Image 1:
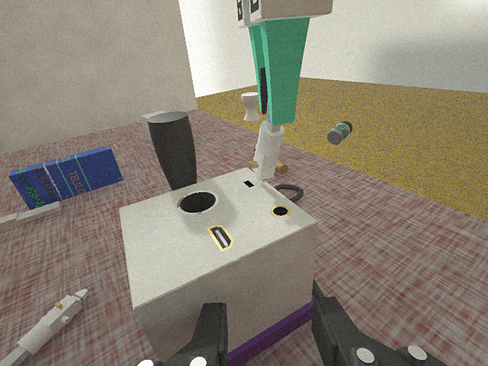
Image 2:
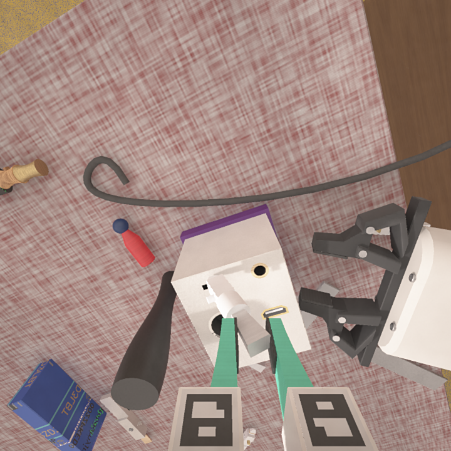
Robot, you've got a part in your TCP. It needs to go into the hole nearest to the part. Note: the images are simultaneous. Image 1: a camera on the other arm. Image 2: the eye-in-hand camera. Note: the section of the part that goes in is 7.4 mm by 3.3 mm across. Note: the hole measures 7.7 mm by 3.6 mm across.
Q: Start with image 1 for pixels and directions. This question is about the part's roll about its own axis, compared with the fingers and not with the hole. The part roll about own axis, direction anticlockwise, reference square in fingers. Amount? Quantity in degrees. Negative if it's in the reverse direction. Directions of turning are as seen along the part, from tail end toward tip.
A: +14

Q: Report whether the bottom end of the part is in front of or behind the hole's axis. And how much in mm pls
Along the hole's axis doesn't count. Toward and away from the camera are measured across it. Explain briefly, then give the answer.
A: Image 1: tip at [260, 182], hole at [248, 183]
Image 2: tip at [211, 277], hole at [208, 286]
Let g be the gap along the axis, d the offset away from image 1's camera, and s the offset to the right in image 1
s ≈ 7.0 mm
In image 1 it looks 0.4 mm out along the axis: 0.86 g + 0.52 d - 0.01 s = 0.4
In image 2 it looks 1.1 mm across the axis (right is positive): -1.0 d + 0.06 s = 1.1
Solving: g = 1.0 mm, d = -0.7 mm
Final answer: In front, 0.7 mm

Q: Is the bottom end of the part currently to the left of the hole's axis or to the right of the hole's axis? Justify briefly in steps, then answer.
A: Tip at [260, 182], hole at [248, 183]
Gap along the axis ≈ 1.0 mm
Pushed straight in, it lands at [260, 183]
Its miss has a component of 11.9 px to the right
Scale that way ≈ 1.71 px/mm
Offset = 11.9 / 1.71 = 7.0 mm
Final answer: Right

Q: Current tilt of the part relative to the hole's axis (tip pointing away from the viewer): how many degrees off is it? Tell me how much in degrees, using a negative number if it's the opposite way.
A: +19
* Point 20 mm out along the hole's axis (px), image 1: [246, 152]
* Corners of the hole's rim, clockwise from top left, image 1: [243, 182], [248, 180], [254, 185], [249, 187]
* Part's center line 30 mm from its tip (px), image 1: [269, 142]
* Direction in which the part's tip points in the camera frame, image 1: [-0.08, 0.65, 0.76]
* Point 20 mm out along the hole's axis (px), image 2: [206, 309]
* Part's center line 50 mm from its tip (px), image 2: [249, 330]
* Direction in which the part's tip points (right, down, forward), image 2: [-0.35, -0.25, 0.90]
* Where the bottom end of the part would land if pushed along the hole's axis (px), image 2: [211, 276]

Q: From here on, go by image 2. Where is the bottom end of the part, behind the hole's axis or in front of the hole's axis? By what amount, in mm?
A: In front, 6.9 mm

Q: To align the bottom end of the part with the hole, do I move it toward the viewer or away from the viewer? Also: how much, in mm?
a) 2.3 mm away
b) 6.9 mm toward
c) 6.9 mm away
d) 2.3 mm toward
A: c

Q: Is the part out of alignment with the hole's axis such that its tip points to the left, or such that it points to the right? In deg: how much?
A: Left, 20°

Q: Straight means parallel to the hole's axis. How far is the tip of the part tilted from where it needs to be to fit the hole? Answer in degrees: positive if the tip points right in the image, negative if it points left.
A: -20°
